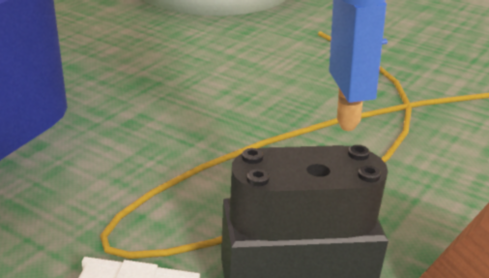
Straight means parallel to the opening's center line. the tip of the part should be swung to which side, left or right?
left

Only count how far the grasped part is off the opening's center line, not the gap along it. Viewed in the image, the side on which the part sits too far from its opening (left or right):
Right

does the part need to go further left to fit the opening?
yes

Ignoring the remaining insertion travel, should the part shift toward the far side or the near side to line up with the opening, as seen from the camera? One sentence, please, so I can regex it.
It should shift toward the near side.

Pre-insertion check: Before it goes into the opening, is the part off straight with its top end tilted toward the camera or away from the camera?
Its top end is tilted 2° toward the camera.

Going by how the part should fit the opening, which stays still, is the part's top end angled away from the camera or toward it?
The top end is angled 2 degrees toward the camera.

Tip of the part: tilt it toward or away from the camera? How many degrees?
Toward, 2°
